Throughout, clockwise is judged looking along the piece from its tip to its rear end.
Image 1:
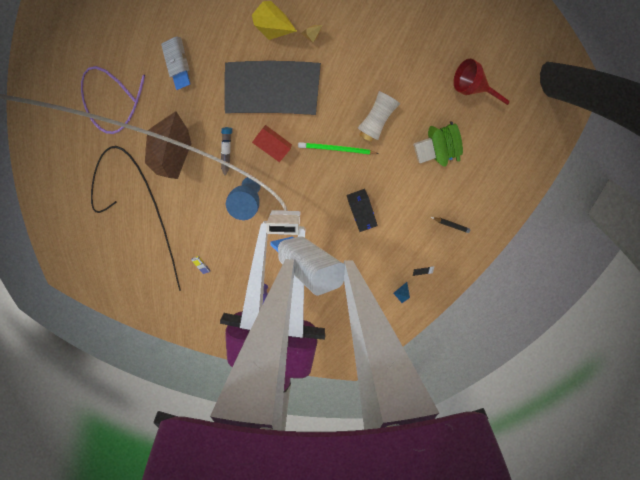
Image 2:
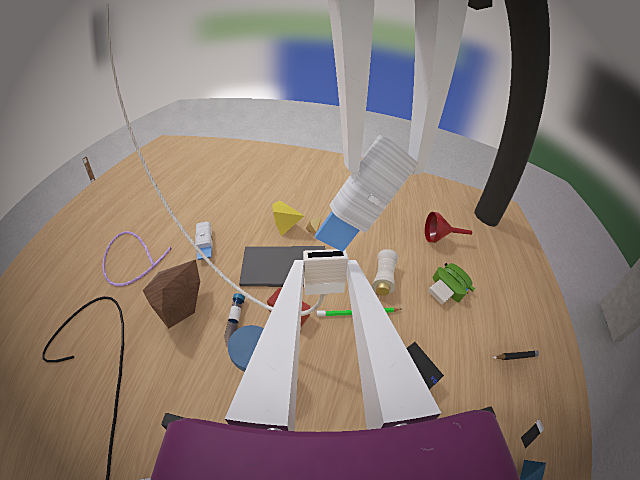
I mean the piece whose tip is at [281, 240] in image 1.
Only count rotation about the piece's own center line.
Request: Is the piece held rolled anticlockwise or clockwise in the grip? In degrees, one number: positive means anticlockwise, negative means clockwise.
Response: -1
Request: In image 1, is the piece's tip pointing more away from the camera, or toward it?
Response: Away
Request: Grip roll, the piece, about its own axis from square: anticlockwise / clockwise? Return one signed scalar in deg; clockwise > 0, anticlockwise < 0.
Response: +1
